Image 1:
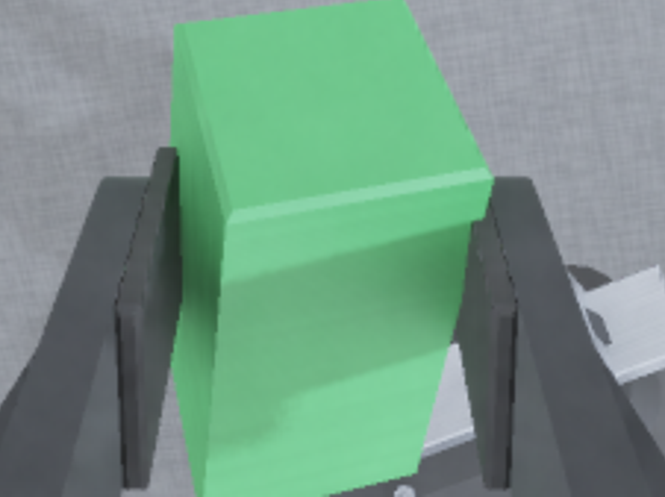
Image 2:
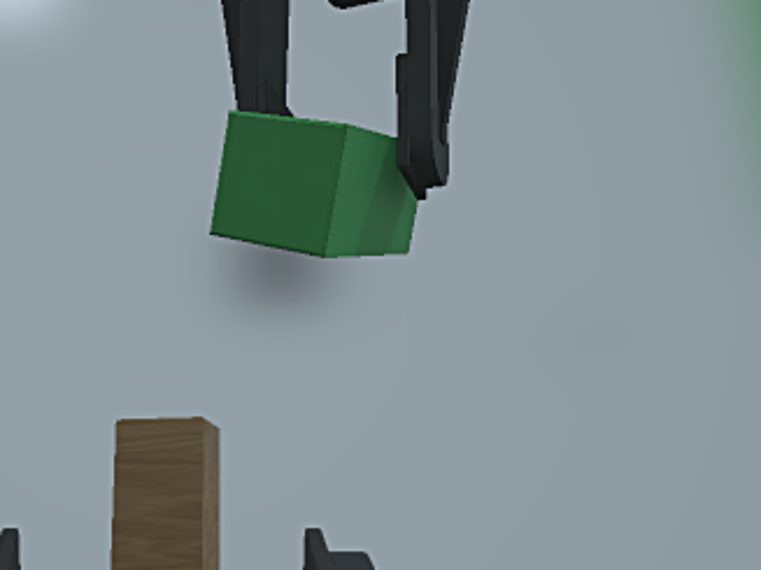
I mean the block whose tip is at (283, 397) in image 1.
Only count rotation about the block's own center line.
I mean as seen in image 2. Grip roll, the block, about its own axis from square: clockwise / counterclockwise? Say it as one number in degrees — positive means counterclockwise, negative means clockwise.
-16.0

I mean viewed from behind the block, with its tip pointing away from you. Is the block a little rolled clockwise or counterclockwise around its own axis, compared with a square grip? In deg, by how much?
16.0 deg counterclockwise

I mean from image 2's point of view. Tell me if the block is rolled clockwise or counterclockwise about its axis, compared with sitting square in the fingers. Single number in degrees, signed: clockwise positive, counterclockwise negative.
16.0
